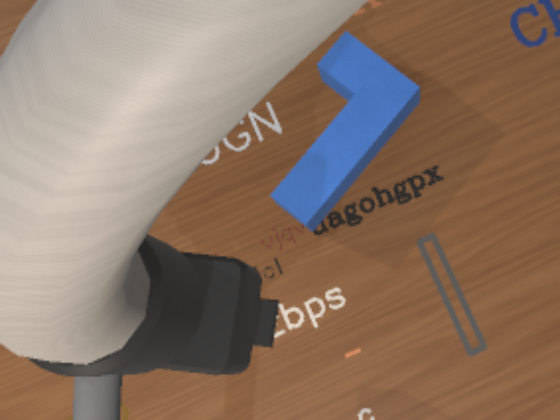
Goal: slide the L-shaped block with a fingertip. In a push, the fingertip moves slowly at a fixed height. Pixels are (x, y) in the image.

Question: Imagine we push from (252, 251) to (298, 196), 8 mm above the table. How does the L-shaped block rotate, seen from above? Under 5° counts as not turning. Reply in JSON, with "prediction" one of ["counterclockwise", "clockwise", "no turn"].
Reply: {"prediction": "no turn"}
